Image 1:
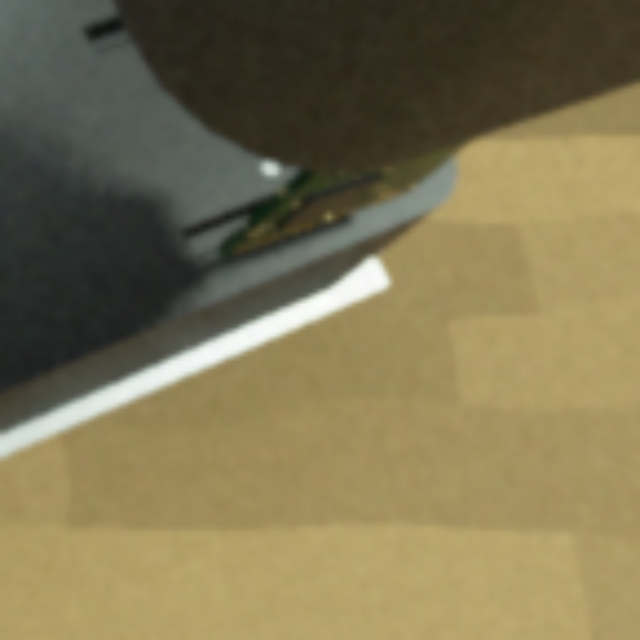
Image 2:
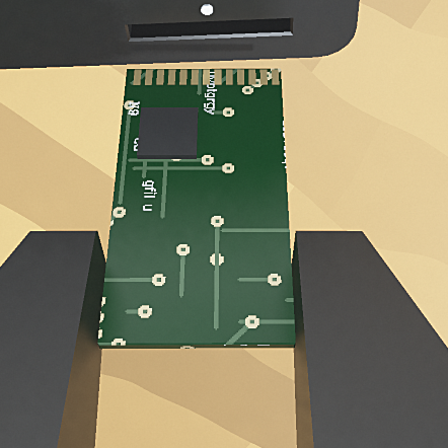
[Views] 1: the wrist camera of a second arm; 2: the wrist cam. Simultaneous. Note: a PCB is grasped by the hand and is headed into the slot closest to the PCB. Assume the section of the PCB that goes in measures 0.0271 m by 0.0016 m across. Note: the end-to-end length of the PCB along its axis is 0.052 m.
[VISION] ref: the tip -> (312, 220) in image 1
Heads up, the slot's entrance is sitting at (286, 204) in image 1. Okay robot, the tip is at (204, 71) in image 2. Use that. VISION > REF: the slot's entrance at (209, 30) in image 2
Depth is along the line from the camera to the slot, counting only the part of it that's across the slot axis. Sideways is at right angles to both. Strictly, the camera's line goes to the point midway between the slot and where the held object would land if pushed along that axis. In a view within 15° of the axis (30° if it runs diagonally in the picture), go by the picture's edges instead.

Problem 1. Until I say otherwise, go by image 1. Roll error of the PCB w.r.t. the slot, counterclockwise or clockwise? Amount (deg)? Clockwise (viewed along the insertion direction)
clockwise, 3 degrees
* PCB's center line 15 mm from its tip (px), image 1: (363, 177)
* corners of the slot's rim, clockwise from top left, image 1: (184, 231), (372, 156), (383, 178), (196, 255)
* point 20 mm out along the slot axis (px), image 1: (350, 145)
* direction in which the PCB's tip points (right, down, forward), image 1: [-0.37, 0.45, 0.81]
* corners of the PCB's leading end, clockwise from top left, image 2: (126, 68), (280, 67), (280, 74), (127, 74)
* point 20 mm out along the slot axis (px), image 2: (206, 115)
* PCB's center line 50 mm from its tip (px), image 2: (197, 333)
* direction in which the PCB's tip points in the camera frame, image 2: [0.00, -0.82, 0.58]
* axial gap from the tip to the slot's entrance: 6.0 mm
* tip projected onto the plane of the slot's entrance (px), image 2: (204, 47)
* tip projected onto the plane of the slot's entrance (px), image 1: (294, 236)
